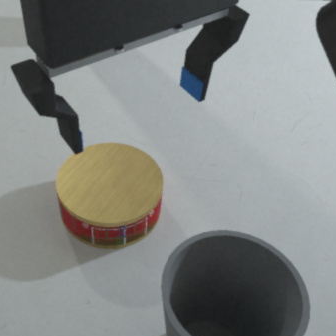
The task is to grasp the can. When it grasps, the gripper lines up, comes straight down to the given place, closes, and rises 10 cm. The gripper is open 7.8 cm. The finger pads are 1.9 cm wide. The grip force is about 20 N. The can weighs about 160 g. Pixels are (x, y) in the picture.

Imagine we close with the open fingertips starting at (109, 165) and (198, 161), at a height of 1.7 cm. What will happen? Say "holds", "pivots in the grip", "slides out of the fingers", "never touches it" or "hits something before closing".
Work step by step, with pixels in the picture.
Way in: a finger hits the can at (108, 160).
Answer: hits something before closing
